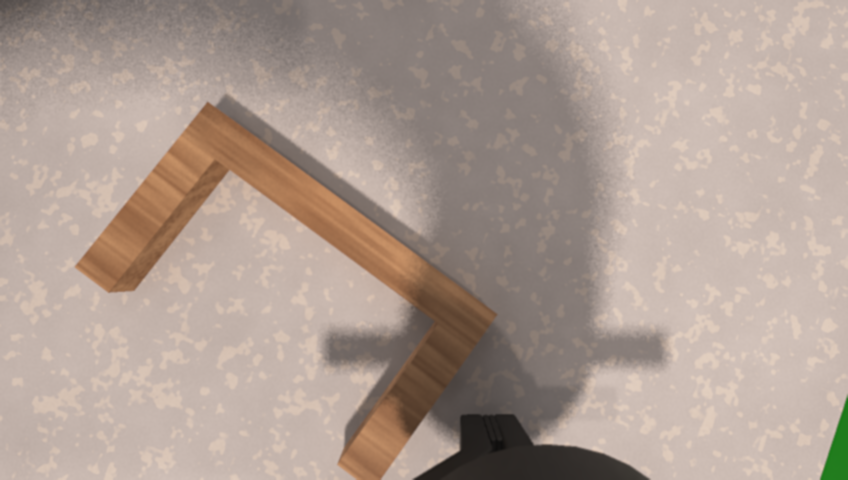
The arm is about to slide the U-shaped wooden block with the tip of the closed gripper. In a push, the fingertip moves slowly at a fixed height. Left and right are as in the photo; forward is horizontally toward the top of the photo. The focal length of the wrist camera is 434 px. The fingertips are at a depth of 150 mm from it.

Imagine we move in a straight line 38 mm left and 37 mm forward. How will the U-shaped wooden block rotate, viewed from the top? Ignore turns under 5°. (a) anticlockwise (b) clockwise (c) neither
c
